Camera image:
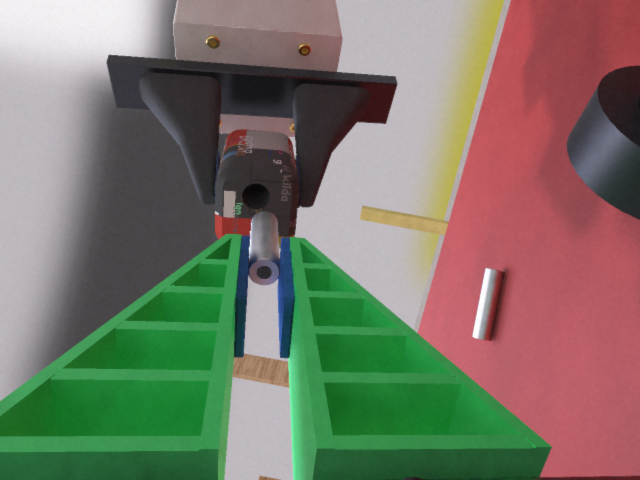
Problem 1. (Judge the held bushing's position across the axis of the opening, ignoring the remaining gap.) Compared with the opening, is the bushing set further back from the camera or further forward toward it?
Further back
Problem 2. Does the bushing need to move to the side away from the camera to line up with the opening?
No
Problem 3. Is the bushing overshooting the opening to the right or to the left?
right
